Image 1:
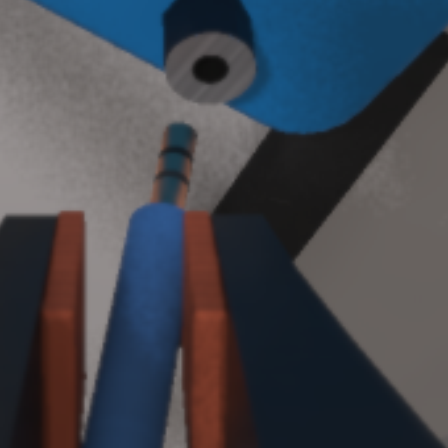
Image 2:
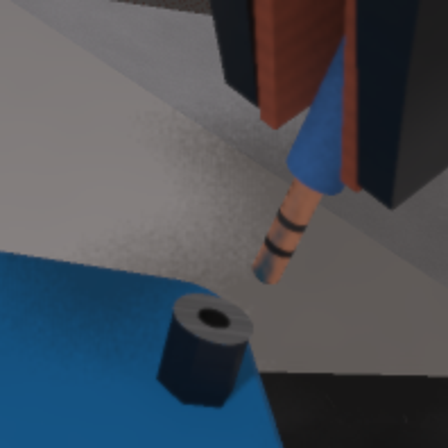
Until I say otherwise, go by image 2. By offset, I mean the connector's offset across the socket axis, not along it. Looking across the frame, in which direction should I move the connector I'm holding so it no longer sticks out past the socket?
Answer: To the left.

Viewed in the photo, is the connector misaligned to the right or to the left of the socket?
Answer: Right

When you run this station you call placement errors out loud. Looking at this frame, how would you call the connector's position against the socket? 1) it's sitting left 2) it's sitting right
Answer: 2

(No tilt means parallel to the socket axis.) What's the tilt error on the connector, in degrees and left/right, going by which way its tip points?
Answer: 8° left

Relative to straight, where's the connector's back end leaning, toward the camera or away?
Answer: It's leaning toward the camera.
